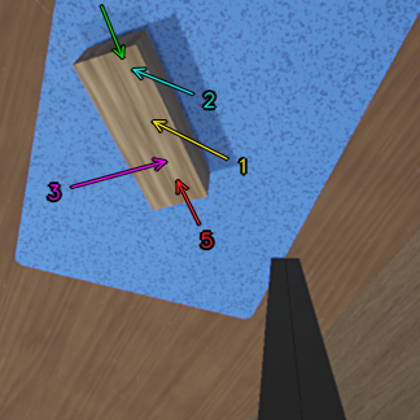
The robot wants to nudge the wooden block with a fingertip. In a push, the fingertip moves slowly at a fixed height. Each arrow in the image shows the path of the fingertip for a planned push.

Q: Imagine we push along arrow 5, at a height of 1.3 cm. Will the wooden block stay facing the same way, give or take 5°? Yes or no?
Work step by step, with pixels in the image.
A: The push goes from (199, 224) to (177, 181).
In the image, it goes mostly up.
The center of mass is at (149, 125).
The push's line passes through the center of mass.
Pushing up, through the center of mass, slides it with almost no turn.
Answer: Yes
